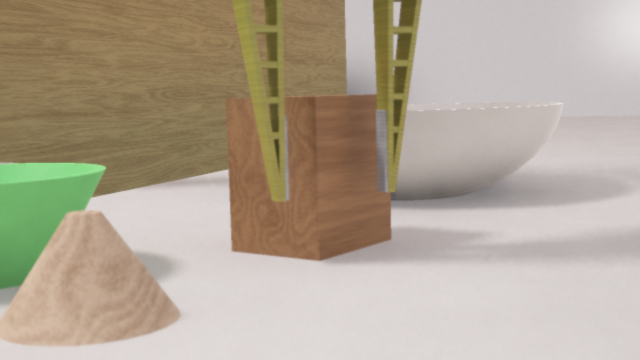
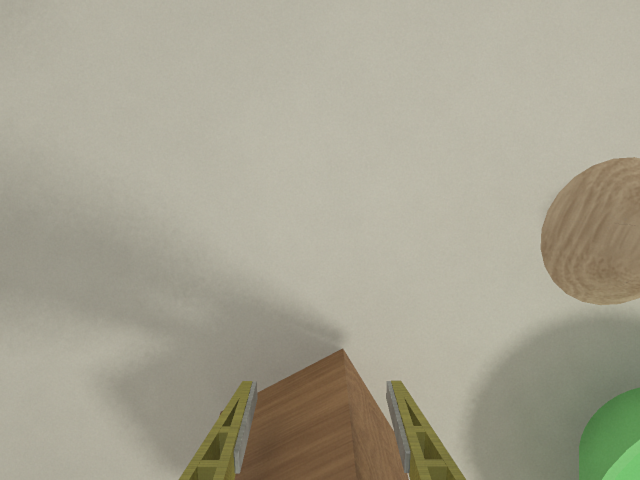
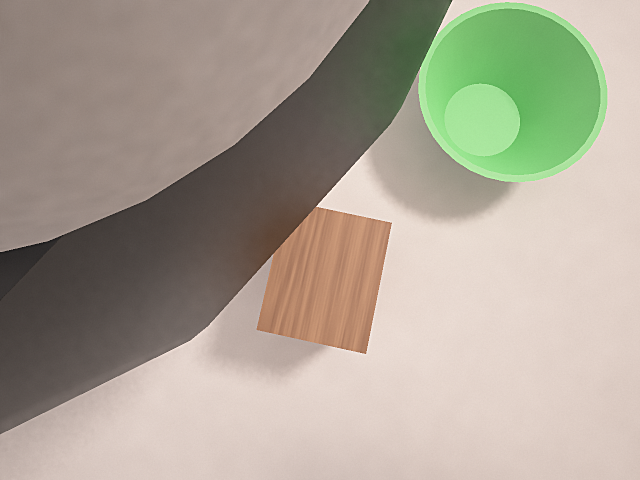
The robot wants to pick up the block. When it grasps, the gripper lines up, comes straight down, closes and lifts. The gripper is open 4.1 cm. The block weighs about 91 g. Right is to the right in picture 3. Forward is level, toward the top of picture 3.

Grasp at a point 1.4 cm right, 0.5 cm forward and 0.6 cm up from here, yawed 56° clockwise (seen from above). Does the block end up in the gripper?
No.
